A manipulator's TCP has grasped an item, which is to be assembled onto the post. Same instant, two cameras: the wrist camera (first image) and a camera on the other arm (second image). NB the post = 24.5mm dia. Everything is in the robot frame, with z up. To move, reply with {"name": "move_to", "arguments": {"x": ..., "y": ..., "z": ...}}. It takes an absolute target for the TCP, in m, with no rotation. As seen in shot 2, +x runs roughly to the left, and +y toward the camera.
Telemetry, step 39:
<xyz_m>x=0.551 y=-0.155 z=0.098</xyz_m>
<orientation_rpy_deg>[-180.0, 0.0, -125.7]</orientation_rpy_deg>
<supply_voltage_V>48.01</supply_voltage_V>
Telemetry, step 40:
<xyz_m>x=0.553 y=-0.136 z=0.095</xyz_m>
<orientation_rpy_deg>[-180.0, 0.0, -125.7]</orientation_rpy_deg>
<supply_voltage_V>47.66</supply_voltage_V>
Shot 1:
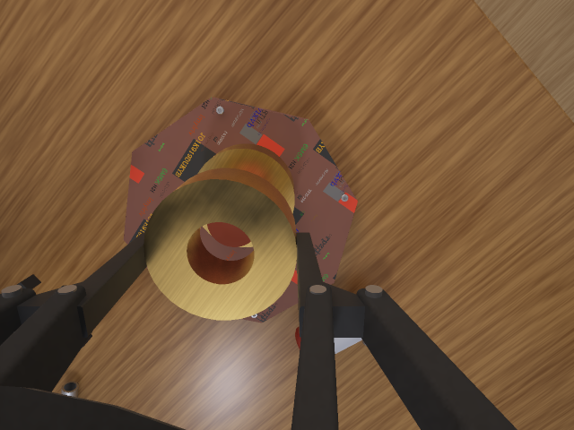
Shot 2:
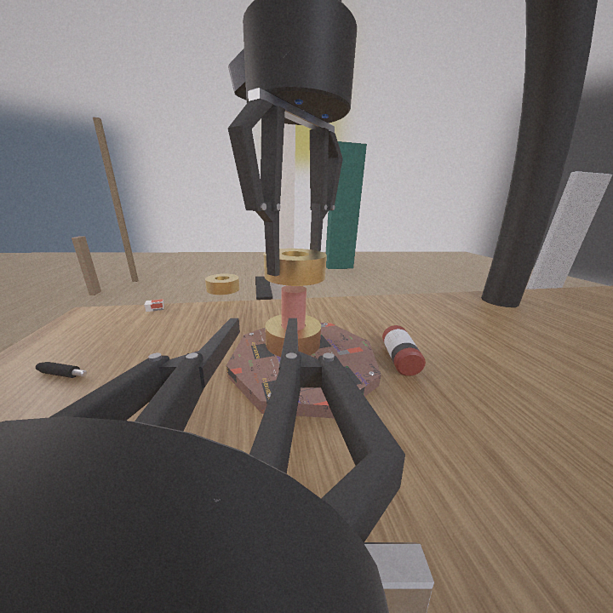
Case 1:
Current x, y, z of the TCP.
x=0.553 y=-0.136 z=0.095
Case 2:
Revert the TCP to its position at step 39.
{"name": "move_to", "arguments": {"x": 0.551, "y": -0.155, "z": 0.098}}
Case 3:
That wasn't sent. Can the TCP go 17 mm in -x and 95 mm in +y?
{"name": "move_to", "arguments": {"x": 0.536, "y": -0.041, "z": 0.095}}
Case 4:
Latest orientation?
[-180.0, 0.0, -125.7]
